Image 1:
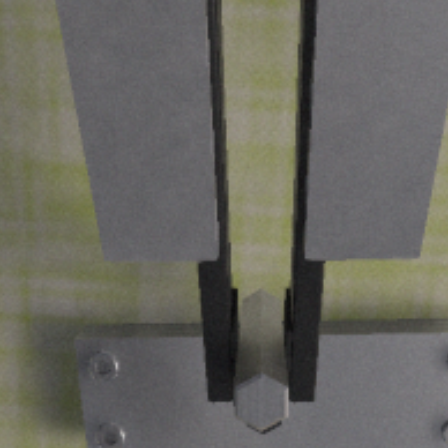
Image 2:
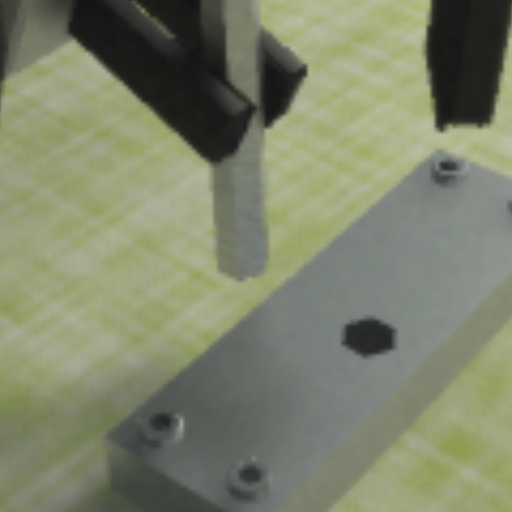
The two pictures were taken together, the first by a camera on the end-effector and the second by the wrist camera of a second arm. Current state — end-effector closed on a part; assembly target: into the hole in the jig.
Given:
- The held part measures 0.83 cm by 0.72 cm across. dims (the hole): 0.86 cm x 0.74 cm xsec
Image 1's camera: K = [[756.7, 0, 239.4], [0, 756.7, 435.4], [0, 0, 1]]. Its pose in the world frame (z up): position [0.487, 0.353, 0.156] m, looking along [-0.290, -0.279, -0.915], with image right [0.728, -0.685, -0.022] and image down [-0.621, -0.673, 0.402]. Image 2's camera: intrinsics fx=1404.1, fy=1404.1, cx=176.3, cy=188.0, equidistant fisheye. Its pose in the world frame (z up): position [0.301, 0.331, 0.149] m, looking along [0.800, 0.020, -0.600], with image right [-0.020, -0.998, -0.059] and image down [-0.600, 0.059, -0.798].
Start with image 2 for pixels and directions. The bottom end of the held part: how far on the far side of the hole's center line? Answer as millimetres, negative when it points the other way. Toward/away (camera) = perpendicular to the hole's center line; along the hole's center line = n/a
+13.6
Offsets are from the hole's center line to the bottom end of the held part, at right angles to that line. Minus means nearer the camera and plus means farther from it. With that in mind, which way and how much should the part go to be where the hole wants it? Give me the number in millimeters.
-13.6 mm
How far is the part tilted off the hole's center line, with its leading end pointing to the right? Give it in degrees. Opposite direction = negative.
0
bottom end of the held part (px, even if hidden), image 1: [261, 309]
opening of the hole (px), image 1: [263, 415]
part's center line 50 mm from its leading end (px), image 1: [261, 401]
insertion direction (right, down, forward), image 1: [0.02, -0.40, 0.92]
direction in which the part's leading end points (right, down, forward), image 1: [0.03, -0.40, 0.92]
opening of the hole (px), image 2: [368, 336]
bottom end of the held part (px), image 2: [243, 266]
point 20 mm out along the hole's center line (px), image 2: [373, 228]
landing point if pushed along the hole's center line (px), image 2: [243, 275]
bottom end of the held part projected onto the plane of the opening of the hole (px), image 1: [261, 306]
